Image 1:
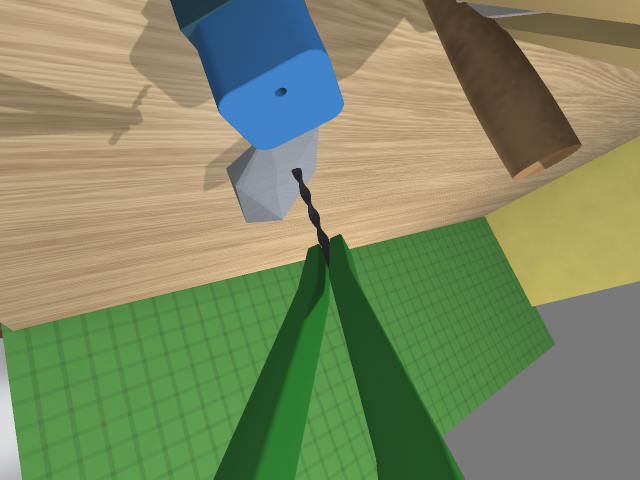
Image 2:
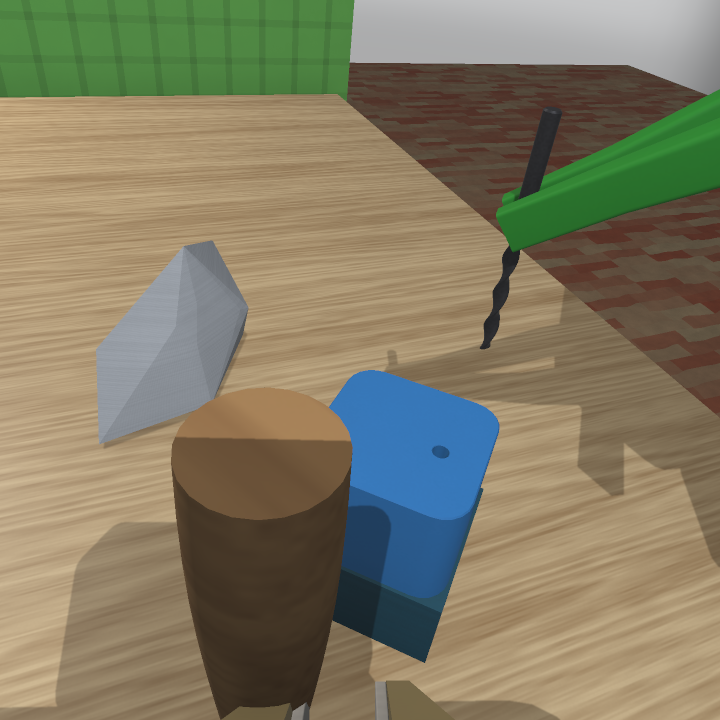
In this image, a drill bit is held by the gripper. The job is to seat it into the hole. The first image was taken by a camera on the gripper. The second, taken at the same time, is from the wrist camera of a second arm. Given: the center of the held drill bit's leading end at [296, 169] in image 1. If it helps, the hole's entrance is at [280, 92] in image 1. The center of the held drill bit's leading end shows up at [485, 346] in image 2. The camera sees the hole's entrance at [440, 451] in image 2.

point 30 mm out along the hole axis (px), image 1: [306, 155]
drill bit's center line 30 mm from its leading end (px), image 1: [324, 242]
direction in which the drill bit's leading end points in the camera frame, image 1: [-0.35, -0.91, 0.24]
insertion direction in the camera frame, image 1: [-0.35, -0.91, 0.23]
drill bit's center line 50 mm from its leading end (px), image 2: [541, 149]
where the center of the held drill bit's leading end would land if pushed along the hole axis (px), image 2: [458, 444]
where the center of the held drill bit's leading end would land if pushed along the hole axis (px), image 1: [266, 93]

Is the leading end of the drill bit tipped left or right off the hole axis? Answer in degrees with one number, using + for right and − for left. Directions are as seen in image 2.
0

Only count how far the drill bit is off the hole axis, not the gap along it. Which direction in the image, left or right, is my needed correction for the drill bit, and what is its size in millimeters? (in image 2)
Left, 4 mm

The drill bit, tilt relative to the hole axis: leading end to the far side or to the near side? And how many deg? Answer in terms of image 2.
0 degrees

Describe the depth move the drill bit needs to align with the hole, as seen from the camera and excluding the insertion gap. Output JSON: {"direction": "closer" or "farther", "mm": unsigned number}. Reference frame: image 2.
{"direction": "closer", "mm": 5}
